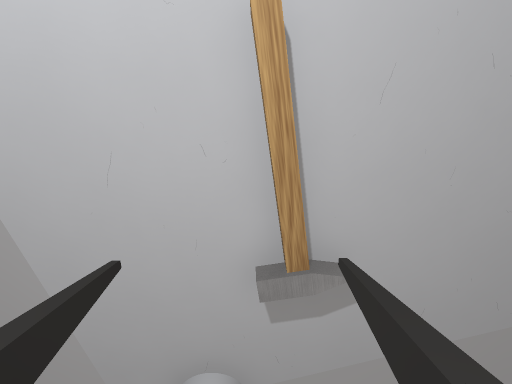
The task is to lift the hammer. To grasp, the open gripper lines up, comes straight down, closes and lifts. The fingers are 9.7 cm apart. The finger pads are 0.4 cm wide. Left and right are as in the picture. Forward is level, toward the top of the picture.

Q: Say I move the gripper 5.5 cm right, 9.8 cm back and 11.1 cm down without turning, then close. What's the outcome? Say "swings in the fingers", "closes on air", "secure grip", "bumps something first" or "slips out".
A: slips out
